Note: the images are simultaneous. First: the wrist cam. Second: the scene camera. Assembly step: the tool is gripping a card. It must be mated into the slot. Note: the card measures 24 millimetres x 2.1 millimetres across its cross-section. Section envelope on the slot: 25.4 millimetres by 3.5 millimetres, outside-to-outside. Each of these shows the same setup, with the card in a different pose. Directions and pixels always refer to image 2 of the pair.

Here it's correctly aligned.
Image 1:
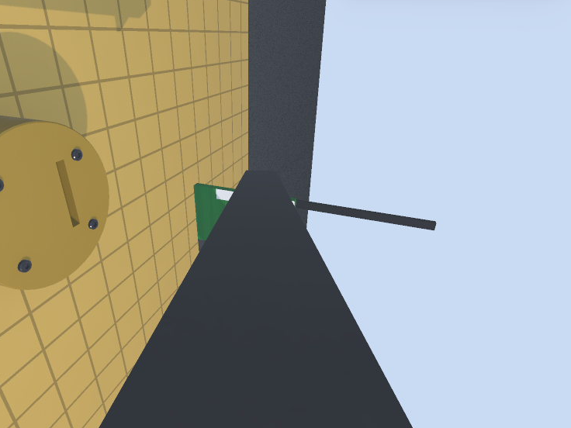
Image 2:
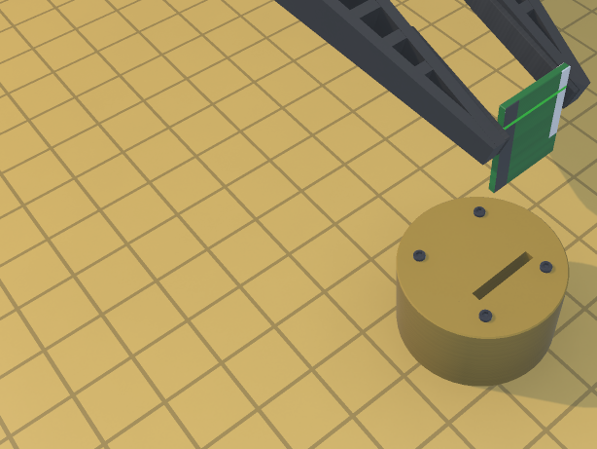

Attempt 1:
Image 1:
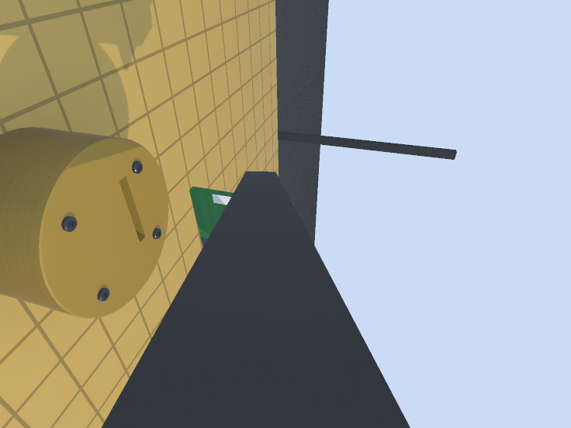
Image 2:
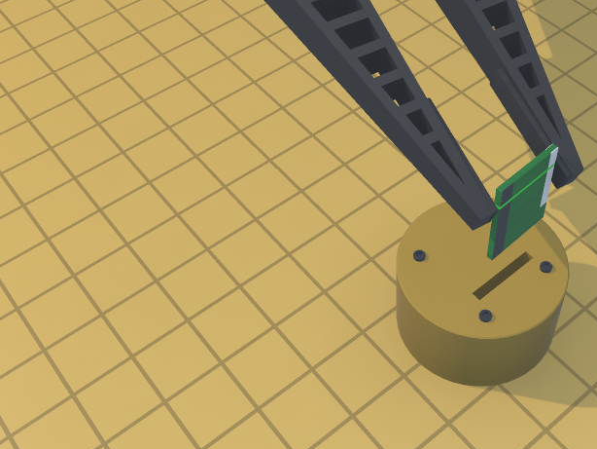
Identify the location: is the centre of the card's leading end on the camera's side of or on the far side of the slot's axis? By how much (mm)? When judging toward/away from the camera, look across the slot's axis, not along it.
1.2 mm to the camera's side
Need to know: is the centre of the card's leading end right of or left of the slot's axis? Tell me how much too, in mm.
1.7 mm right
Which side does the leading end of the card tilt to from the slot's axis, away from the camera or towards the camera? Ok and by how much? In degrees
0.0°
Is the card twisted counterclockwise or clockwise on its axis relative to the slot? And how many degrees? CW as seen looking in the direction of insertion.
2.5° counterclockwise
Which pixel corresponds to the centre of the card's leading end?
(515, 236)
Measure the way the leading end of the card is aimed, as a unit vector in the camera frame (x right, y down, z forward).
[0.01, 0.64, 0.77]

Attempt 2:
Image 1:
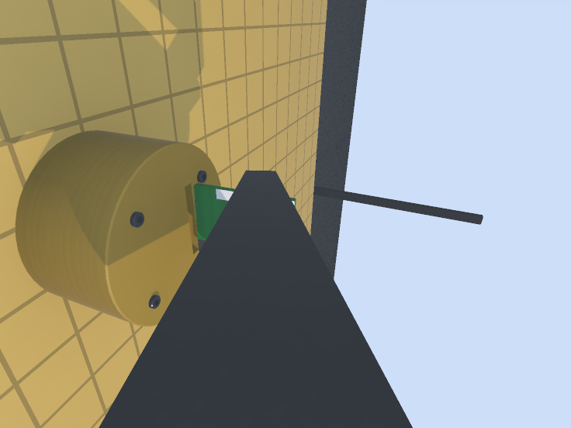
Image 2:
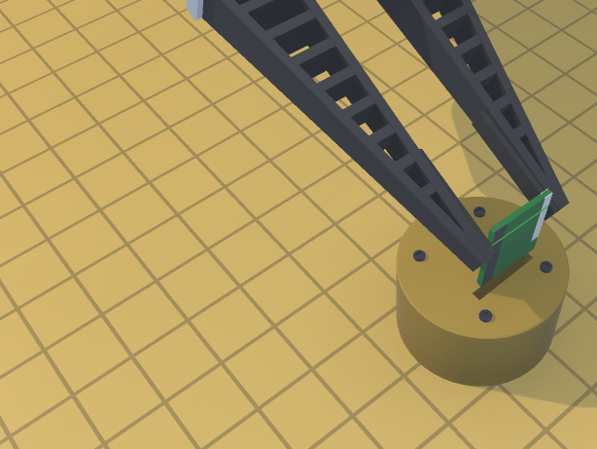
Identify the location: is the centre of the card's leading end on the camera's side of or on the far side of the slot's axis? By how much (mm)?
2.0 mm to the far side
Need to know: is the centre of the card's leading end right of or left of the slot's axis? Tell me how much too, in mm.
0.2 mm right
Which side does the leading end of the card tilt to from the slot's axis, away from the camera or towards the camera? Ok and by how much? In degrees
3.3° away
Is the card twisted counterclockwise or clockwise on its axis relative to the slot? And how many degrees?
2.3° clockwise
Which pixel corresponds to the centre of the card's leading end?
(505, 265)
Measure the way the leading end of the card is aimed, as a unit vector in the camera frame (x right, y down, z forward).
[-0.04, 0.59, 0.81]

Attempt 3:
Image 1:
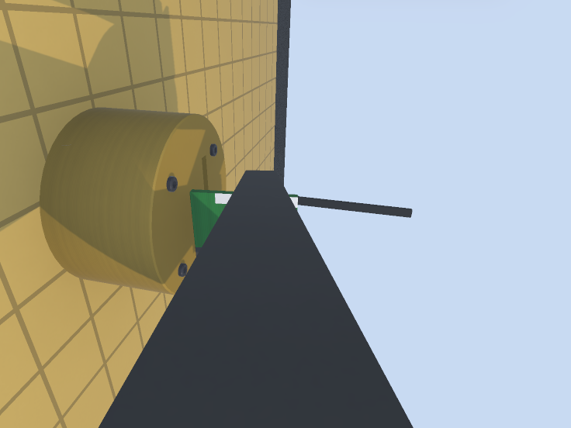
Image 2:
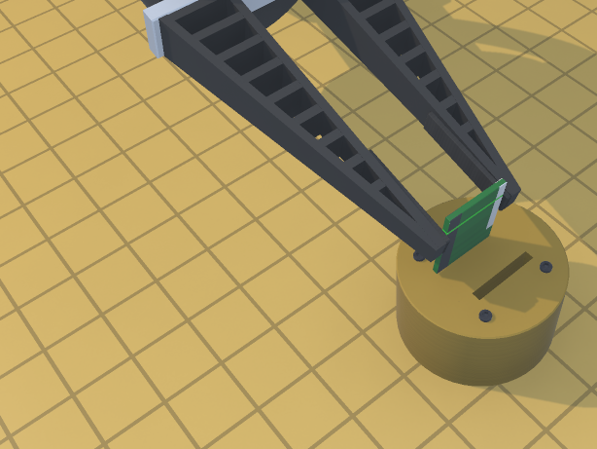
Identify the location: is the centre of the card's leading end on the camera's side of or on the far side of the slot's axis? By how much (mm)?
5.5 mm to the far side
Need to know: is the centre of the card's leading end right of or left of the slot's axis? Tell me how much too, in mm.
14.7 mm left
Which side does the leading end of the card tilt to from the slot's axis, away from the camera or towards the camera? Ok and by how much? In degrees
4.2° away
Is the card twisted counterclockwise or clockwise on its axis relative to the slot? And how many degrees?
0.7° clockwise
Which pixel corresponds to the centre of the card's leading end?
(461, 253)
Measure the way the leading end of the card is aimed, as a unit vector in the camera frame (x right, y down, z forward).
[-0.08, 0.57, 0.82]

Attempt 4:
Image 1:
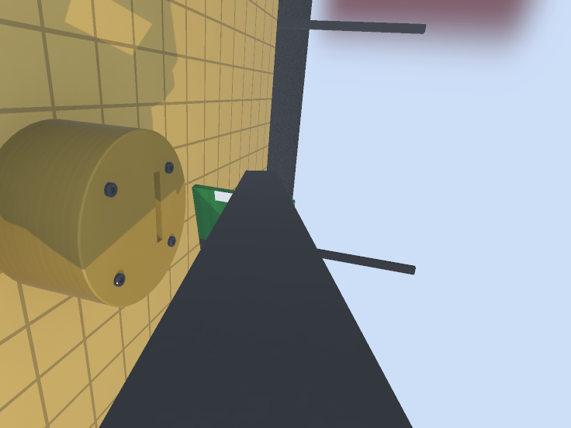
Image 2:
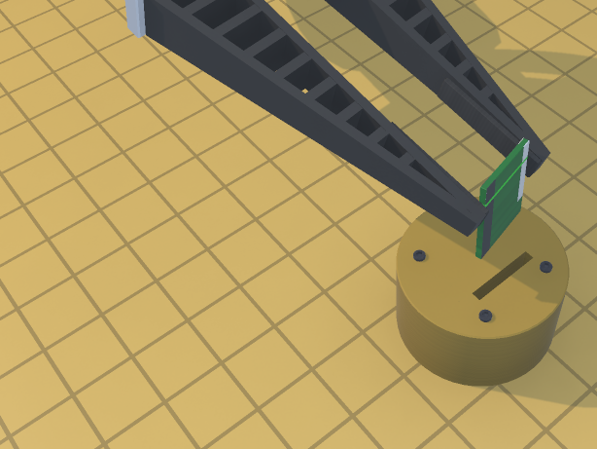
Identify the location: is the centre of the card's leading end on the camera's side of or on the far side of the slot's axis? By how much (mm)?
3.4 mm to the far side
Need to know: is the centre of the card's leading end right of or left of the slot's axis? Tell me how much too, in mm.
3.6 mm left
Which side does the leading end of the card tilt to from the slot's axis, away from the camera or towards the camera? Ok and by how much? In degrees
1.7° towards
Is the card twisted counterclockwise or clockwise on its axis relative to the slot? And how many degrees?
12.8° counterclockwise
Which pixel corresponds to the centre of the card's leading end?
(498, 233)
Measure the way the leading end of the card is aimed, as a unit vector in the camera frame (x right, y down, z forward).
[0.04, 0.67, 0.74]

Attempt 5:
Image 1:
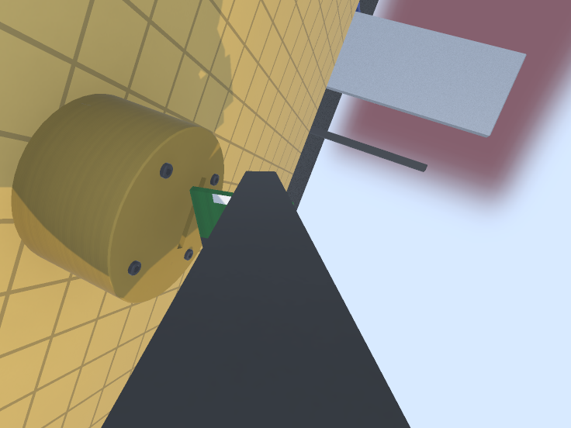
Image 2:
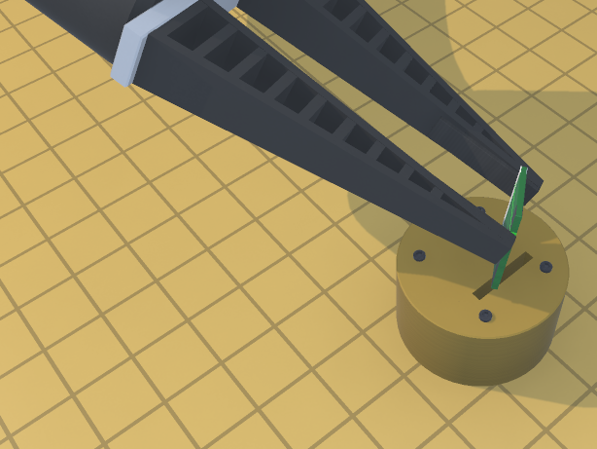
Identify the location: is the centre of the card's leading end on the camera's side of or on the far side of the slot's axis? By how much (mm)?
1.6 mm to the far side
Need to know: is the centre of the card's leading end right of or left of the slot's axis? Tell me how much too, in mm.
2.5 mm left
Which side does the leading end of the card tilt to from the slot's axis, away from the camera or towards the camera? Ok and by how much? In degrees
10.2° towards
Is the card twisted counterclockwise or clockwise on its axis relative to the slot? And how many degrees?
37.3° counterclockwise
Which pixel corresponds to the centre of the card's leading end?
(497, 263)
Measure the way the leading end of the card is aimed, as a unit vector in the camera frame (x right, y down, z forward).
[-0.14, 0.74, 0.66]
